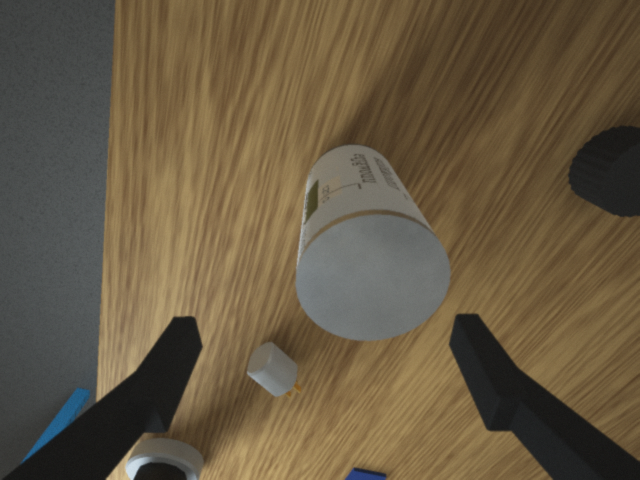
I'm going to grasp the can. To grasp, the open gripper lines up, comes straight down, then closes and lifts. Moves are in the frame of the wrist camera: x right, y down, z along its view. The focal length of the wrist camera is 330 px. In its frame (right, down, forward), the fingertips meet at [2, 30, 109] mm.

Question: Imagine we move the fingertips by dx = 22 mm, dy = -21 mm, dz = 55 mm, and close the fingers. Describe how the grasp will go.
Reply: It's held firmly, and lifts cleanly.

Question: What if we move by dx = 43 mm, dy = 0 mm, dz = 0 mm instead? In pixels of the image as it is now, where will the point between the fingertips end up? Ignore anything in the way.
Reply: [456, 330]

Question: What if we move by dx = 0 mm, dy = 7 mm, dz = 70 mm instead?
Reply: [322, 307]

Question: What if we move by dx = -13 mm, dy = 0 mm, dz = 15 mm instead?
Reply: [291, 319]

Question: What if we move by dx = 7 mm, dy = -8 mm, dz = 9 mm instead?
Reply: [344, 302]

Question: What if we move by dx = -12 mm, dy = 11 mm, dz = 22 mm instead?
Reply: [294, 343]

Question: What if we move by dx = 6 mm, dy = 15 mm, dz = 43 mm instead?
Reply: [337, 337]

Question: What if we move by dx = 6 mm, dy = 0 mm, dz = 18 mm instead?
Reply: [340, 317]

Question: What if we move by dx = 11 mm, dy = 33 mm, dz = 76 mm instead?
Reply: [342, 352]
